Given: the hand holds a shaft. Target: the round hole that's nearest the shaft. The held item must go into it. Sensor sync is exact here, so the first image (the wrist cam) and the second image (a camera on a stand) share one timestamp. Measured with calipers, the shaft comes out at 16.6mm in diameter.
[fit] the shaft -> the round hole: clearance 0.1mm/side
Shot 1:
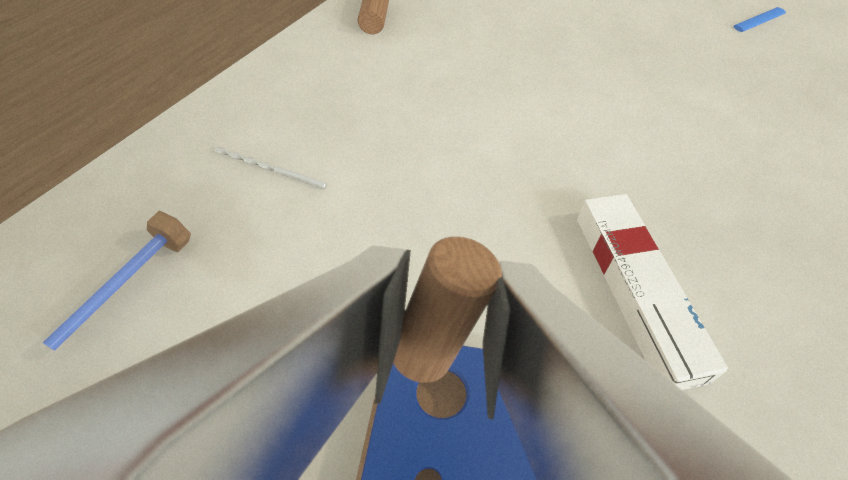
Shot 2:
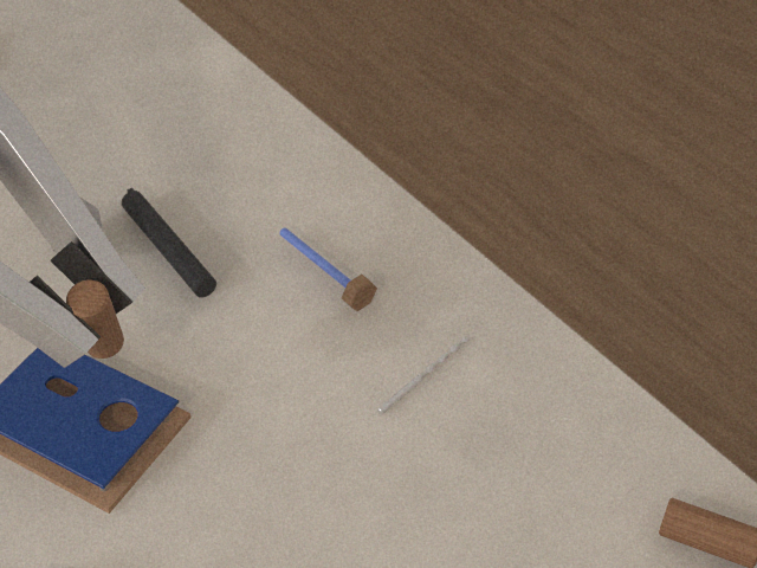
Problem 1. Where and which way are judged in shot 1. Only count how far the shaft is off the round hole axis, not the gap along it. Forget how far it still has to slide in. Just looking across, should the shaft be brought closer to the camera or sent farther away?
farther away
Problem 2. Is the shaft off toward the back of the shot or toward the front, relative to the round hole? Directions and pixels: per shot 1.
Toward the front
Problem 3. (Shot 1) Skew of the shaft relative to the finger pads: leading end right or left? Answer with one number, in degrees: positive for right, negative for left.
-13
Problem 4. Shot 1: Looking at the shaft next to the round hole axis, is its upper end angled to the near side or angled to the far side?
Far side
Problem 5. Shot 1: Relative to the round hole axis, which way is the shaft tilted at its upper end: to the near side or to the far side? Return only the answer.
Far side
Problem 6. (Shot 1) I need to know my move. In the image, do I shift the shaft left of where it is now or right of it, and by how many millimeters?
Right of it, 7.3 mm
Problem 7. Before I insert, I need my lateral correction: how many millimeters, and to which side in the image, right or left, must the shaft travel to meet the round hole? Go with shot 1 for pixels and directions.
7.3 mm, right
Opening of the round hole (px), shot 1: (441, 391)
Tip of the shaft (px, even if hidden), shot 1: (420, 355)
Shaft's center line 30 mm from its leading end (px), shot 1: (453, 289)
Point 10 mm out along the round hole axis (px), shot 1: (443, 380)
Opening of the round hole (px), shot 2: (118, 414)
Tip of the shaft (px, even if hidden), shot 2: (104, 341)
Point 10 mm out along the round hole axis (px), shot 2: (114, 400)
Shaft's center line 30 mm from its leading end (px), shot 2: (91, 308)
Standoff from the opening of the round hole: 38.5 mm
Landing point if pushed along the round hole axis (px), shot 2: (117, 398)
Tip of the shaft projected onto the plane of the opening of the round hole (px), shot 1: (417, 405)
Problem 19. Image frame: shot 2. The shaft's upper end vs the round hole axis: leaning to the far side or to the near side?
Near side
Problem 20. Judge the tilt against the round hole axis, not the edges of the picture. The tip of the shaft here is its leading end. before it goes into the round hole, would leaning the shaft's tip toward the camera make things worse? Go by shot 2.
no
